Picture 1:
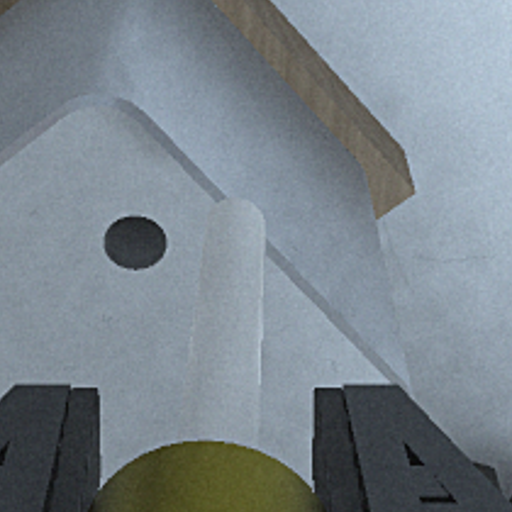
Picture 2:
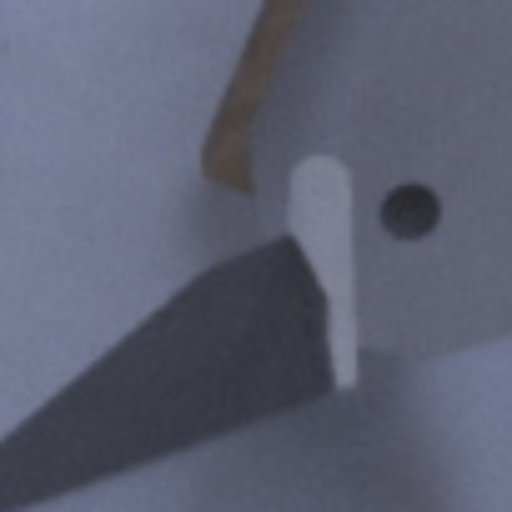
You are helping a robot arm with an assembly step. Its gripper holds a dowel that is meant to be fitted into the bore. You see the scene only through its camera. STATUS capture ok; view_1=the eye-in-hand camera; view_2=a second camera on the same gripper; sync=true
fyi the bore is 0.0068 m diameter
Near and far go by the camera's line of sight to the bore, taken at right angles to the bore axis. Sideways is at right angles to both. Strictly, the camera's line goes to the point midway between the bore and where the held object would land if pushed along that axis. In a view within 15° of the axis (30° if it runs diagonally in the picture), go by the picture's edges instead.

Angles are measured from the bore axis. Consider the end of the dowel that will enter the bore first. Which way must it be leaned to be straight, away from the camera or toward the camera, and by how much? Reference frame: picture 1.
Toward the camera, 9.0°

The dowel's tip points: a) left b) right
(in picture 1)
b

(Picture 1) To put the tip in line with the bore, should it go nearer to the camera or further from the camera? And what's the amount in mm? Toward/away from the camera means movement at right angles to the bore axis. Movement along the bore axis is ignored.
further, 6.7 mm

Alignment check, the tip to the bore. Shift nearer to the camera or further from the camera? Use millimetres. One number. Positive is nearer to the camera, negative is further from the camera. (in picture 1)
-6.7
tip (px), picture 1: (235, 223)
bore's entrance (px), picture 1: (135, 243)
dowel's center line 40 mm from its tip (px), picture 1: (217, 449)
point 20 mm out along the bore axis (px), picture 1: (124, 364)
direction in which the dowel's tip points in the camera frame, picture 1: [0.05, -0.21, 0.98]
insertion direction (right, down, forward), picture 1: [0.00, -0.36, 0.93]
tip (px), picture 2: (320, 180)
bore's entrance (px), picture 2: (410, 212)
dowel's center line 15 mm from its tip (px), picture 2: (320, 254)
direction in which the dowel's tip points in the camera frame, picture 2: [-0.01, -0.29, 0.96]
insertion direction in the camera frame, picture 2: [-0.12, -0.17, 0.98]
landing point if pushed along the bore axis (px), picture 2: (313, 159)
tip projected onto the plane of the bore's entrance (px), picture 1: (234, 190)

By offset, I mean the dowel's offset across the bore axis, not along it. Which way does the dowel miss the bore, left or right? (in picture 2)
left

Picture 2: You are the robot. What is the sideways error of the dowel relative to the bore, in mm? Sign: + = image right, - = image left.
-7.2 mm

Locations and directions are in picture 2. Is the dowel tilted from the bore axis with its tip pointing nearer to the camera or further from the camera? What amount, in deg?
nearer, 3.8°
